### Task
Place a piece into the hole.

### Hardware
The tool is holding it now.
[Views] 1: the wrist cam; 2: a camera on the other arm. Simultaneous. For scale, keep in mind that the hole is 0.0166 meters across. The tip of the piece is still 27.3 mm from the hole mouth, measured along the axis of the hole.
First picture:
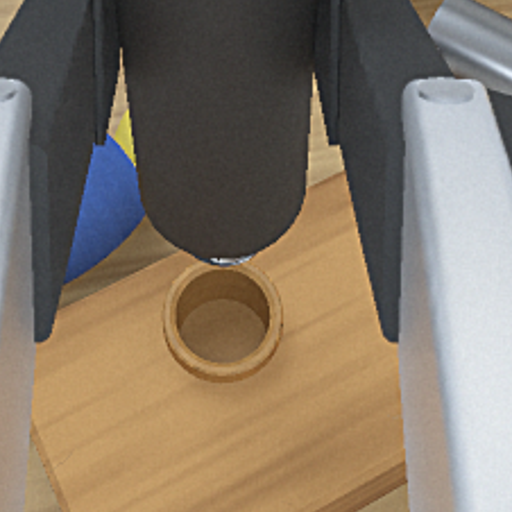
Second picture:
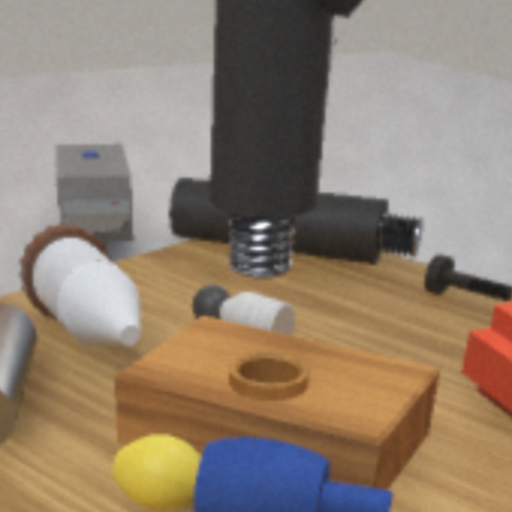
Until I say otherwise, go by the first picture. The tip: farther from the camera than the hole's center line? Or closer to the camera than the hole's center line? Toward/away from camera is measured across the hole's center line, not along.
Farther

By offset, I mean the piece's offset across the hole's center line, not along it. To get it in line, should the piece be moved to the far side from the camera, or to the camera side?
To the camera side, 4.8 mm.
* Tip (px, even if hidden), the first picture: (223, 221)
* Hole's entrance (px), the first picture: (222, 313)
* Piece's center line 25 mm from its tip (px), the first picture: (221, 150)
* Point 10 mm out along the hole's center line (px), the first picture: (222, 291)
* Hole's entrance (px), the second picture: (269, 368)
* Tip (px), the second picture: (259, 267)
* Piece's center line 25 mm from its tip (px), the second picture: (265, 157)
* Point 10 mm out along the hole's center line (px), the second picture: (271, 331)
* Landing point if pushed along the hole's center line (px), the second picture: (254, 372)
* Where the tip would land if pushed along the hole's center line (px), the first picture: (224, 285)
